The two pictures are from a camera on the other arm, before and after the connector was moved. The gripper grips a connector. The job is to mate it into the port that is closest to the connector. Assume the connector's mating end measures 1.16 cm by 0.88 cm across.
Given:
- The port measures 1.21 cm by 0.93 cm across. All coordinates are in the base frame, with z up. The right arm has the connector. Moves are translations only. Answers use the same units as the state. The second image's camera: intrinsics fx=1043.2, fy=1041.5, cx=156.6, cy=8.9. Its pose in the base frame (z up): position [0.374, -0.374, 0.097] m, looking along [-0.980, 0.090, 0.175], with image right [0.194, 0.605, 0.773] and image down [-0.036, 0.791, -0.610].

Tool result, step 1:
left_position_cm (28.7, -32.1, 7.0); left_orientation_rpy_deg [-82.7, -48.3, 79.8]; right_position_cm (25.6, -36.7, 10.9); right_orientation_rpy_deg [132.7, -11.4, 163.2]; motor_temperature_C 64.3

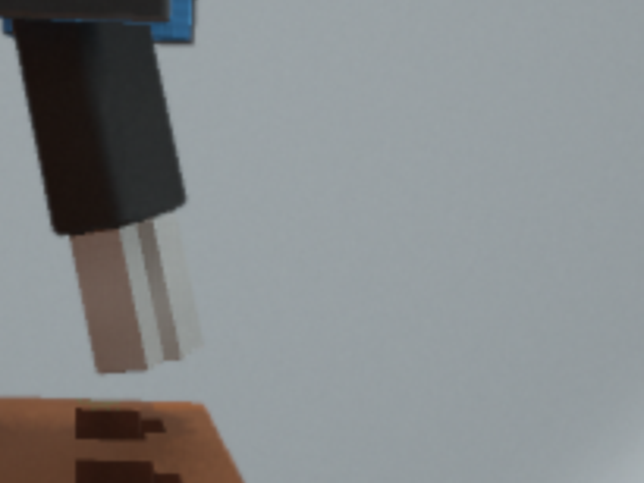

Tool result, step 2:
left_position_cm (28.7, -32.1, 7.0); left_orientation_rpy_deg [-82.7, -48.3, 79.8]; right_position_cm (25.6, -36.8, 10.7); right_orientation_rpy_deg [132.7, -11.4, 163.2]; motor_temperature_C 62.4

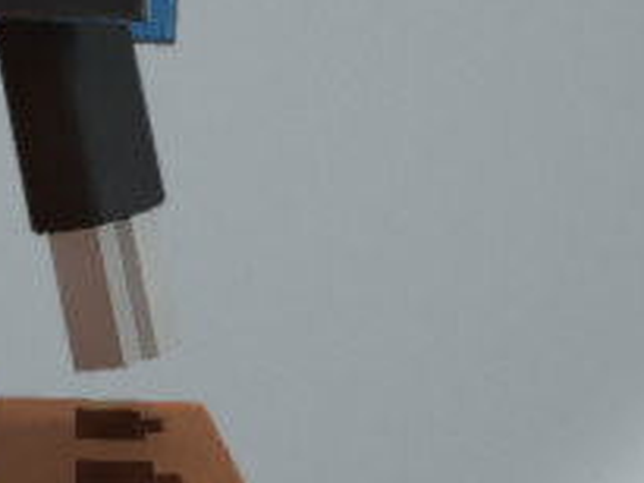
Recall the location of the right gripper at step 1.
(25.6, -36.7, 10.9)
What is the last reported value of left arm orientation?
[-82.7, -48.3, 79.8]
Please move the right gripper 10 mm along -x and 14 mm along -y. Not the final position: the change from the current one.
(-1.0, -1.4, 0.0)
